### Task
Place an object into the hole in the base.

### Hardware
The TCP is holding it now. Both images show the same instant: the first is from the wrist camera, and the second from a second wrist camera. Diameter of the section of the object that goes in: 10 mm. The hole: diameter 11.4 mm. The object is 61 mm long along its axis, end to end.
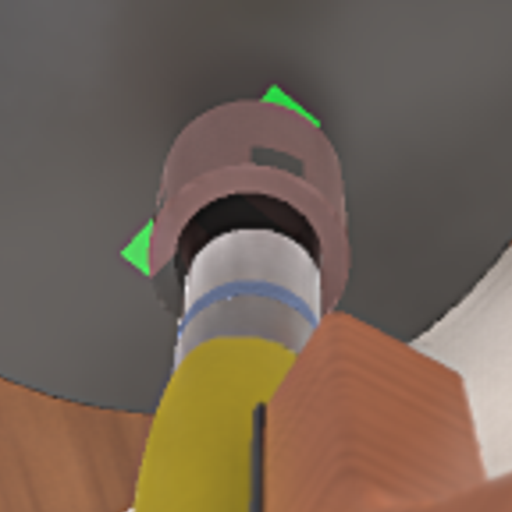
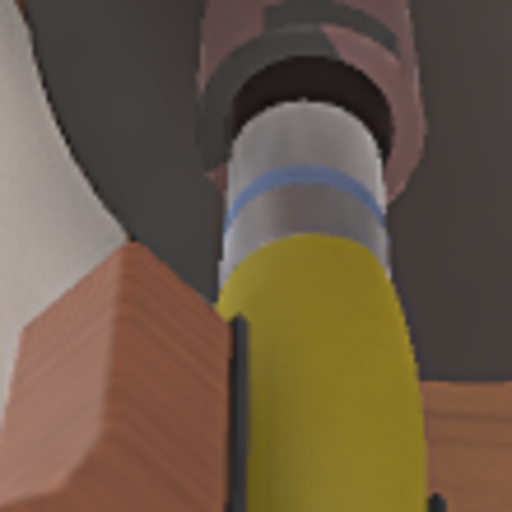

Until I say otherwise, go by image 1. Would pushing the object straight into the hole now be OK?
Yes. It's lined up and straight, so push it straight in.
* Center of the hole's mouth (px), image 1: (248,261)
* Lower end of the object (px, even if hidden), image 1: (253,284)
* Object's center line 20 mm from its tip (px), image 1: (246,416)
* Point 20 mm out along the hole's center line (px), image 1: (243,382)
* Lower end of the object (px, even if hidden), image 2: (304,161)
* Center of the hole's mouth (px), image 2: (309,132)
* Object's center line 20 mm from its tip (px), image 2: (305,319)
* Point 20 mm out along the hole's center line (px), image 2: (314,283)
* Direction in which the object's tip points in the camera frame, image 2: [0.05, -0.40, 0.92]
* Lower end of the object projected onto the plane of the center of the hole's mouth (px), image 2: (304,136)
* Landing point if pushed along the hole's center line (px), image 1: (254,264)
